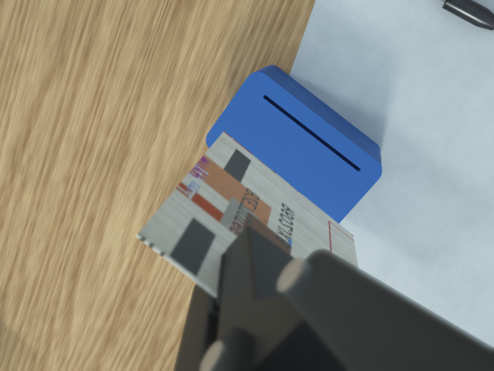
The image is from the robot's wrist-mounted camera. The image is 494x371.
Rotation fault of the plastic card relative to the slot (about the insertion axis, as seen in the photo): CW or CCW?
CW
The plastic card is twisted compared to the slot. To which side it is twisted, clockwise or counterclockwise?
Clockwise
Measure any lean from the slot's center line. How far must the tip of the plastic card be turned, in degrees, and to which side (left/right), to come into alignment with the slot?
5 degrees, right
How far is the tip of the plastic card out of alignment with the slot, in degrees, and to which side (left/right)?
5 degrees, left
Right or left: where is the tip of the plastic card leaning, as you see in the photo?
left
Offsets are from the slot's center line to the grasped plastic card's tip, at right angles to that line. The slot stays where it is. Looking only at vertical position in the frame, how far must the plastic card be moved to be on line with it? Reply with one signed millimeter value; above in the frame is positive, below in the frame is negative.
+2 mm
